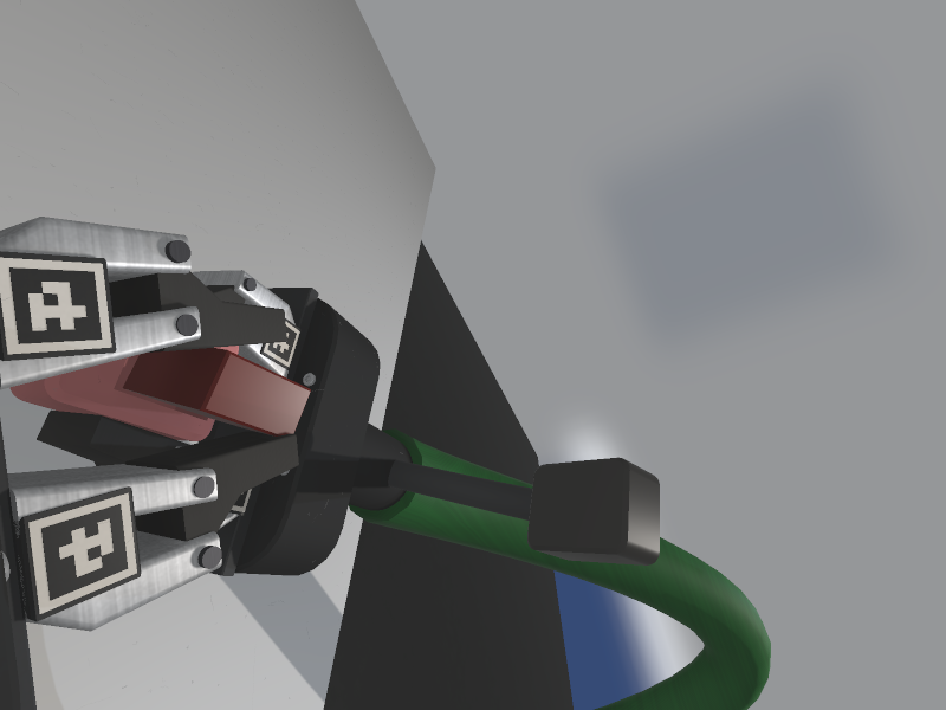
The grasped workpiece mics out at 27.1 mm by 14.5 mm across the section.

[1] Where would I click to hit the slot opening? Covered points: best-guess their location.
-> [173, 380]
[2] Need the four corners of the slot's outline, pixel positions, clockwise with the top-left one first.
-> [136, 335], [223, 373], [207, 421], [113, 389]
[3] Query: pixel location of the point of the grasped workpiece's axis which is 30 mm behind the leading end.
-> [246, 395]
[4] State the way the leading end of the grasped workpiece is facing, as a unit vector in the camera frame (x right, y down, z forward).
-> [-0.84, -0.10, 0.53]
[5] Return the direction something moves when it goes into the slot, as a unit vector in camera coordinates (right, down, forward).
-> [-0.87, 0.04, 0.49]
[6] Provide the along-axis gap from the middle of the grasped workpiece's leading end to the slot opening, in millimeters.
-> 3.9 mm
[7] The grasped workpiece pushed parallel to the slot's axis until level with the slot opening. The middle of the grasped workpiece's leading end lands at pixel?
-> [173, 380]
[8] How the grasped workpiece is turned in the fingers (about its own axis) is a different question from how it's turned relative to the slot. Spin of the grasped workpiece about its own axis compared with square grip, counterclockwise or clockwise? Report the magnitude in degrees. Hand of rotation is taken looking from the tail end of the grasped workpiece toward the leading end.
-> clockwise, 28 degrees
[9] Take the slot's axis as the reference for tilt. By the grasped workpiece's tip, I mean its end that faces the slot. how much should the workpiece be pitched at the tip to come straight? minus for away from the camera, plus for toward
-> +3°
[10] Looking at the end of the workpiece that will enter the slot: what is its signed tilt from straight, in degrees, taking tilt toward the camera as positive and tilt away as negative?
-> -3°
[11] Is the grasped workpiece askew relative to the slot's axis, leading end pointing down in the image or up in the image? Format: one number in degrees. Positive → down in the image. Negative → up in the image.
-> -8
